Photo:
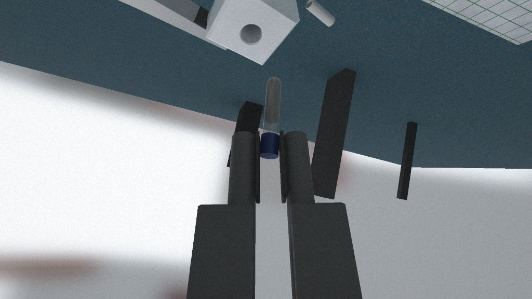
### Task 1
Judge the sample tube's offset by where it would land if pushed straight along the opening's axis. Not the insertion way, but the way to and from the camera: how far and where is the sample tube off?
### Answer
18 mm too far from the camera
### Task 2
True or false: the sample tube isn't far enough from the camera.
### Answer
False
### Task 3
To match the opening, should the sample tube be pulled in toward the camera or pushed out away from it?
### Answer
Pulled in
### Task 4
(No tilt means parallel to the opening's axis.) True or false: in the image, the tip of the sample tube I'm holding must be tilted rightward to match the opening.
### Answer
False
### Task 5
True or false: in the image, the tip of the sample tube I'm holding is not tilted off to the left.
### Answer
True
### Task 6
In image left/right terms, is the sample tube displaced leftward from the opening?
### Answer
No
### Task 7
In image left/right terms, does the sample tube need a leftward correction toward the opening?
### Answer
Yes
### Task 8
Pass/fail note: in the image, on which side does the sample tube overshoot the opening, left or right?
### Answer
Right
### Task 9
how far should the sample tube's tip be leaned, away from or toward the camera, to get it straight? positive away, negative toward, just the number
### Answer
+8.8°
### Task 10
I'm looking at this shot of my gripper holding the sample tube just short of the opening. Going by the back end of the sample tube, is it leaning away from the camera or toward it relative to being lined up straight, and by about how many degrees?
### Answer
Away from the camera, 8.8°
